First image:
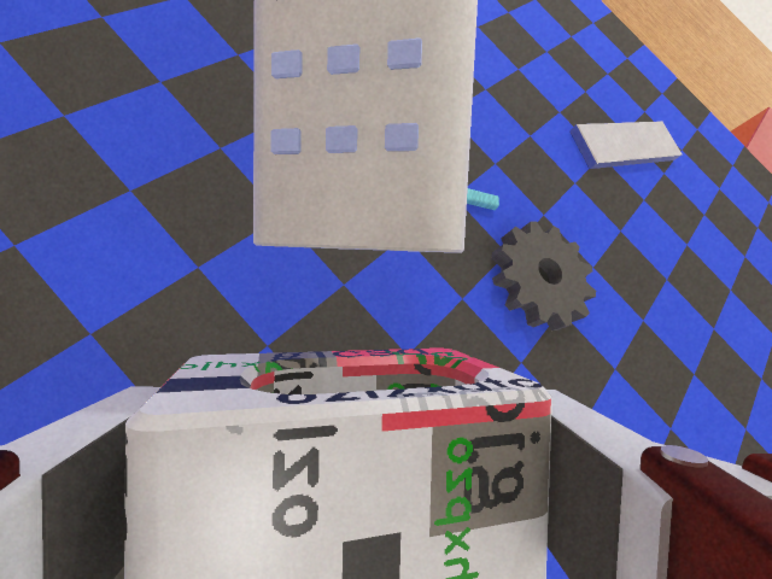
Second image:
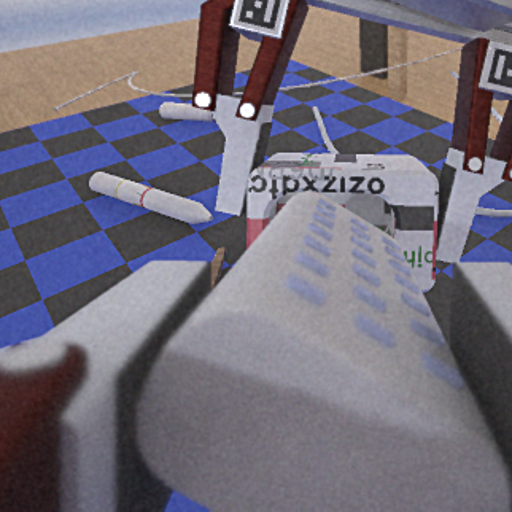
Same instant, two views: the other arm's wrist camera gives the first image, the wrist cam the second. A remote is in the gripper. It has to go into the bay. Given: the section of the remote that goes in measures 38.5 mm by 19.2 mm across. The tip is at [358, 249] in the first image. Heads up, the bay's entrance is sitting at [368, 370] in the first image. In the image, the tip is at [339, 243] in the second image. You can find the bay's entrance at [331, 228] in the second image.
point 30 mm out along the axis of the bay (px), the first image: [371, 214]
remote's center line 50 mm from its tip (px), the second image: [336, 297]
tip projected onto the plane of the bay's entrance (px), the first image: [355, 373]
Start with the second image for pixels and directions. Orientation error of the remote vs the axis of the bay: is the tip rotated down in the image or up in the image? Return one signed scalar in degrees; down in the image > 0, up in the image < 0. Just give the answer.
4
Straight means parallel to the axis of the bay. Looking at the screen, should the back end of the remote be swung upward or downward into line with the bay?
downward
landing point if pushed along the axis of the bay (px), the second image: [340, 223]
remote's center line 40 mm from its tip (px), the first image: [364, 21]
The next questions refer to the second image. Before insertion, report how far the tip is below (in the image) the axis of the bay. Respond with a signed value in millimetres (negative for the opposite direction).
-1.5
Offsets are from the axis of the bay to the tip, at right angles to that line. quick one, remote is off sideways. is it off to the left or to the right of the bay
to the right
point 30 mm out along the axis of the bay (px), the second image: [328, 255]
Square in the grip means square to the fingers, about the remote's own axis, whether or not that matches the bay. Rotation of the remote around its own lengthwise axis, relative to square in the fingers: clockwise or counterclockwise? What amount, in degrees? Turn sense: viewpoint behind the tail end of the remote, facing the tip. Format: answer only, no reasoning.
clockwise, 30°
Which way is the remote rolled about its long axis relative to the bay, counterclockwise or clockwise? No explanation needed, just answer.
clockwise
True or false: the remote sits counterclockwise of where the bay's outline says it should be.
False.
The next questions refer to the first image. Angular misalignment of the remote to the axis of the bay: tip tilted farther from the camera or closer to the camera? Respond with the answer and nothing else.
farther
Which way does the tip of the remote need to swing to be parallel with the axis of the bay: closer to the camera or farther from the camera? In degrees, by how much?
closer, 4°
